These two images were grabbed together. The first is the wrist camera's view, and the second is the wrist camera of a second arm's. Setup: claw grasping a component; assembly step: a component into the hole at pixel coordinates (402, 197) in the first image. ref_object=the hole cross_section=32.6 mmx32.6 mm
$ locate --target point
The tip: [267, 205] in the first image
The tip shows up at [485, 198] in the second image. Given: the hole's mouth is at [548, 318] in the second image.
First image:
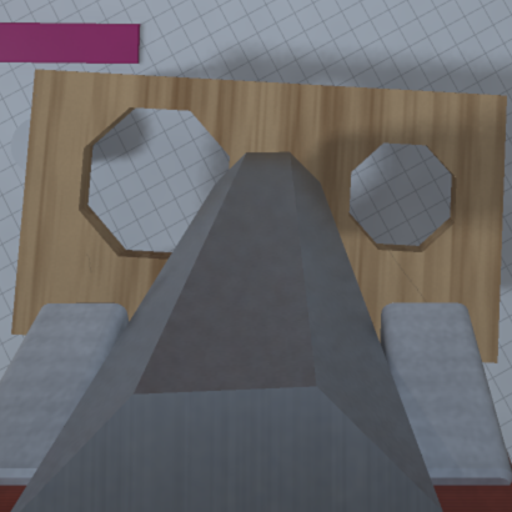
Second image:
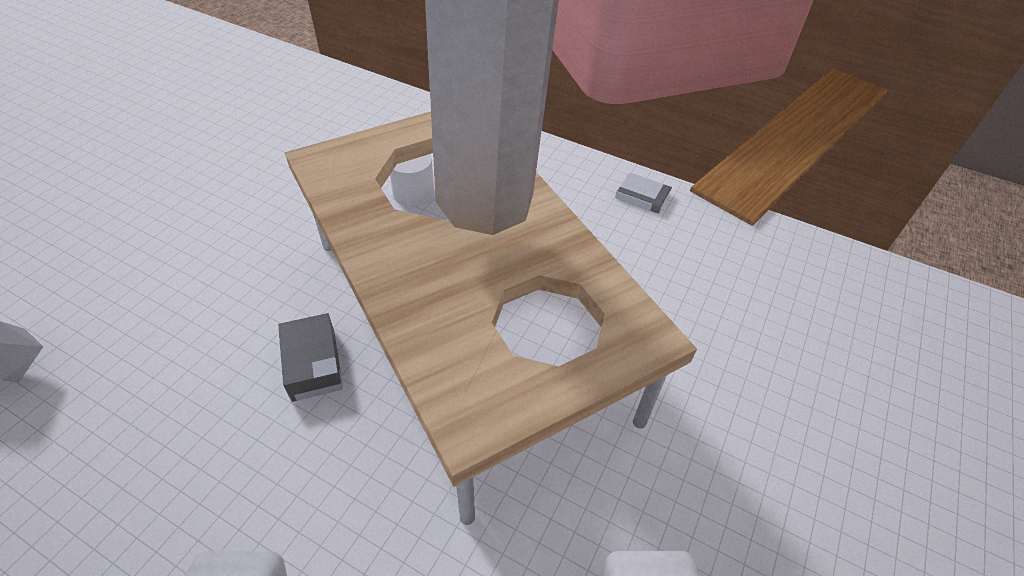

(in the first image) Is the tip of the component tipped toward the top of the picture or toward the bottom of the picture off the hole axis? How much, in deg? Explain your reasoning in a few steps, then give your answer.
Tip at [267, 205]
50 mm back along its center line: [262, 260]
If it were straight, that would be at [241, 258]
The difference has a component of 2.3 px toward the bottom of the picture
At about 5.27 px/mm, that's 2.3 / 5.27 = 0.4 mm
Its back end leans asin(0.4 / 50) = 0° that way
Final answer: 0°
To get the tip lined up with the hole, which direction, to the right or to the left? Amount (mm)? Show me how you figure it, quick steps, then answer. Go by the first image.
Tip at [267, 205], hole at [402, 197]
Gap along the axis ≈ 17.9 mm
Pushed straight in, it lands at [273, 193]
Its miss has a component of 128.9 px to the left
Scale that way ≈ 3.24 px/mm
Offset = 128.9 / 3.24 = 39.8 mm
Final answer: right, 39.8 mm
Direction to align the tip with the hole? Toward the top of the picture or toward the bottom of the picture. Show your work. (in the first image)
Tip at [267, 205], hole at [402, 197]
Gap along the axis ≈ 17.9 mm
Pushed straight in, it lands at [273, 193]
Its miss has a component of 4.2 px toward the top of the picture
Scale that way ≈ 3.29 px/mm
Offset = 4.2 / 3.29 = 1.3 mm
Final answer: down
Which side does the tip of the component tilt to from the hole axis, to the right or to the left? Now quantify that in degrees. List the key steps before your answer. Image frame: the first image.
Tip at [267, 205]
50 mm back along its center line: [262, 260]
If it were straight, that would be at [241, 258]
The difference has a component of 20.9 px to the right
At about 5.14 px/mm, that's 20.9 / 5.14 = 4.1 mm
Its back end leans asin(4.1 / 50) = 5° that way, so its tip points to the left
Final answer: left, 5°
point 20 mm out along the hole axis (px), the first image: [411, 211]
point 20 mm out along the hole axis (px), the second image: [554, 274]
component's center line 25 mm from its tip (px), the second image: [487, 136]
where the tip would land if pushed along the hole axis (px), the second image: [485, 237]
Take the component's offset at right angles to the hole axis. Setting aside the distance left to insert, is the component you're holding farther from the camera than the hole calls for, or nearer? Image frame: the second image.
Farther
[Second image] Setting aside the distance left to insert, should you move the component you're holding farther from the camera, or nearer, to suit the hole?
Nearer
